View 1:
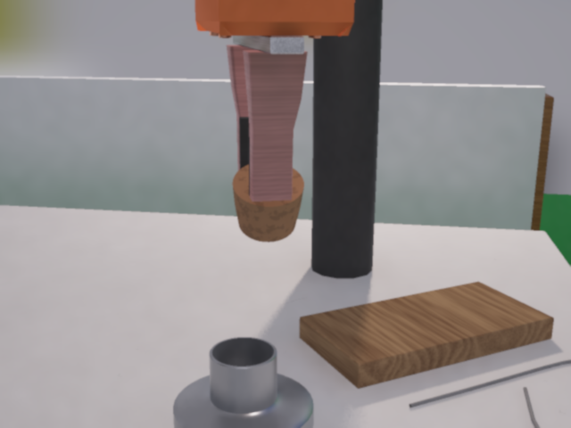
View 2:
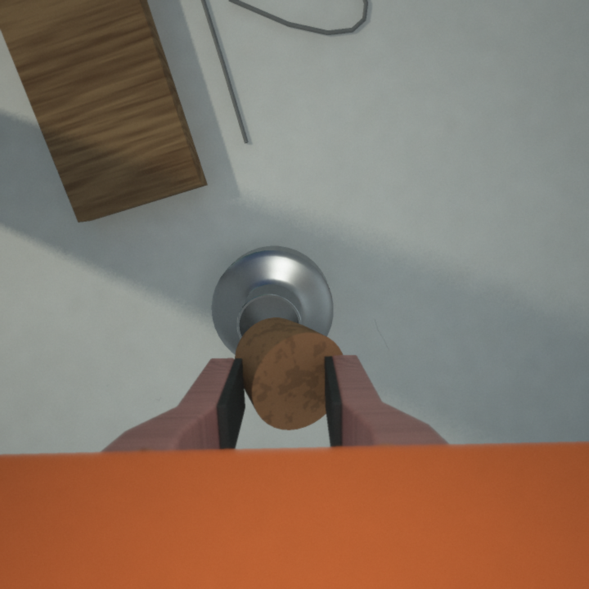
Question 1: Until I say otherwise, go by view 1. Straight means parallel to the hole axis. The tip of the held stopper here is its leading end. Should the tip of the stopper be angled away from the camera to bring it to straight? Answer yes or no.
no
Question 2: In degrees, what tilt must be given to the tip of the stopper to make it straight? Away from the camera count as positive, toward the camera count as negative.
-26°
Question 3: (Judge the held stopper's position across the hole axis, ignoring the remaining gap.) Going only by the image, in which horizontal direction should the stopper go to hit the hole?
Leftward
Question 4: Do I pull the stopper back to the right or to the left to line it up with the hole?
left
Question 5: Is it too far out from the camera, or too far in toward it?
Too far in toward the camera, 4 mm.
